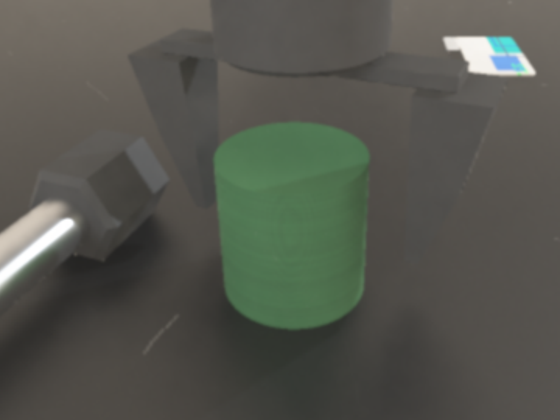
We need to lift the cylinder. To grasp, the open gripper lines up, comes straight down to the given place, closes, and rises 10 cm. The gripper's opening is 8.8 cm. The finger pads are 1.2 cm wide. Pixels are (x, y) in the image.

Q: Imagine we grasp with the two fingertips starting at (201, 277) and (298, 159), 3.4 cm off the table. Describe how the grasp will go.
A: It's held firmly, and lifts cleanly.
